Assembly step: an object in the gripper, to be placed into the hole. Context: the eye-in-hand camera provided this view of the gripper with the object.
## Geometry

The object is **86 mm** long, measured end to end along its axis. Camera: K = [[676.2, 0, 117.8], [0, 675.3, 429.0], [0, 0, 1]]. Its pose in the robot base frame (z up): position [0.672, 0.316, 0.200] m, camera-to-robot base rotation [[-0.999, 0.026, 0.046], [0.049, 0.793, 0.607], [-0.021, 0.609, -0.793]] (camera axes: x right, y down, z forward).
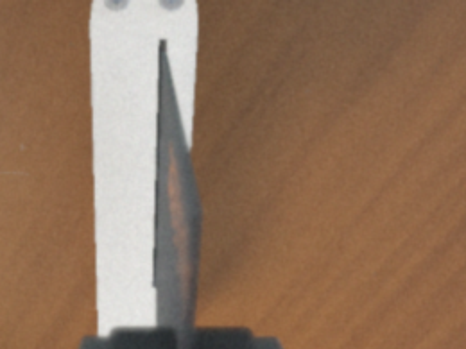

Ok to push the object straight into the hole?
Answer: Yes. It's lined up and straight, so push it straight in.
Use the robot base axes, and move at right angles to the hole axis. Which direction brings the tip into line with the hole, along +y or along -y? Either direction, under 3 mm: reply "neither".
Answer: neither
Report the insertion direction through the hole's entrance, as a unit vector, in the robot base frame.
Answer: [0.00, 0.00, -1.00]
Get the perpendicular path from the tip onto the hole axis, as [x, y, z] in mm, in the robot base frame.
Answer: [0.0, 0.0, 0.0]
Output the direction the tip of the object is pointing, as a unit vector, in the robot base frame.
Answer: [0.00, 0.00, -1.00]
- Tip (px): (160, 195)
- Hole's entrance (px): (158, 177)
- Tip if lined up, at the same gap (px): (160, 195)
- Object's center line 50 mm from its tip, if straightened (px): (169, 303)
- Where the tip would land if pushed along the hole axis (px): (158, 177)
